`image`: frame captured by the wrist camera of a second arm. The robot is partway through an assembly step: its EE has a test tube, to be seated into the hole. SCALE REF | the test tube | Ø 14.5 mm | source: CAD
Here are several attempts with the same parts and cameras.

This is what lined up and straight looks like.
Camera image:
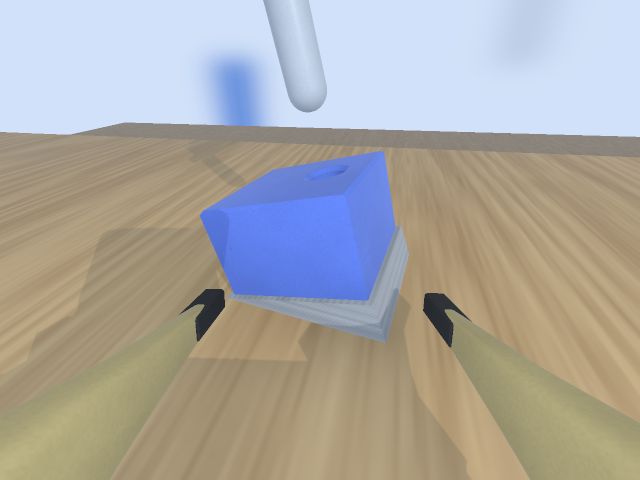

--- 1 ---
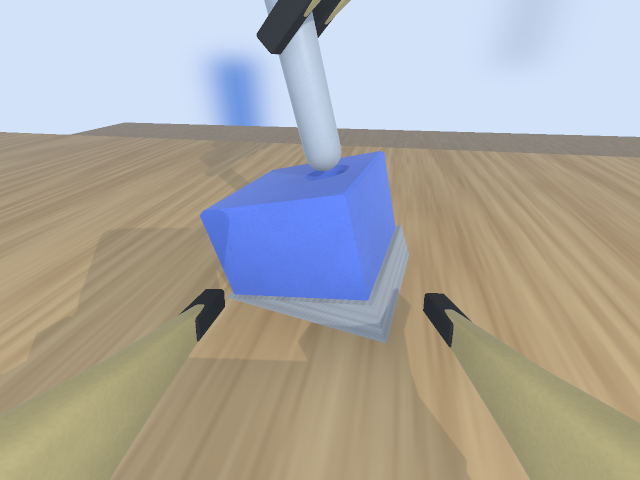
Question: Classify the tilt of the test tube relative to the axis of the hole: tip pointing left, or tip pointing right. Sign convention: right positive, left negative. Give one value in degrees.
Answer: 0
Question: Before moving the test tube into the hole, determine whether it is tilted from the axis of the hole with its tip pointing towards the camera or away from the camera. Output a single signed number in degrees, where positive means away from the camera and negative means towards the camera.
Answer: 0
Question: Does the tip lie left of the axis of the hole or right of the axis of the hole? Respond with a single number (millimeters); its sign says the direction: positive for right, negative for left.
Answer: +0.5
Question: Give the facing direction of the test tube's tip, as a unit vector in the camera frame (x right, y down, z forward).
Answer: [0.25, 0.88, 0.41]

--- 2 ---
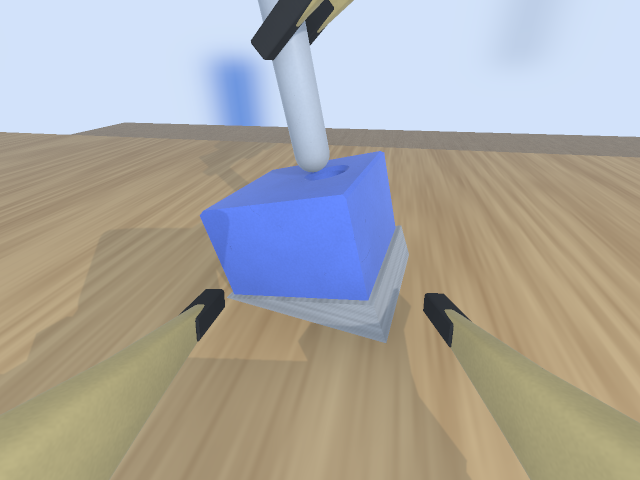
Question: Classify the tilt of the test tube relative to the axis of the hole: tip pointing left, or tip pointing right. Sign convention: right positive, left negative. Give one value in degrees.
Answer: -2
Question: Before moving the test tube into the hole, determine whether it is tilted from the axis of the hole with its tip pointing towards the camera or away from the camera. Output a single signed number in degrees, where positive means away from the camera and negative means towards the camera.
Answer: +1
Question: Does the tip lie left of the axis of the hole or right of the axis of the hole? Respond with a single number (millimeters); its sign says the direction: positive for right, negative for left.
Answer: -4.3
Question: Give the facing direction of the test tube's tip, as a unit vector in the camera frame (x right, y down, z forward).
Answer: [0.21, 0.88, 0.43]
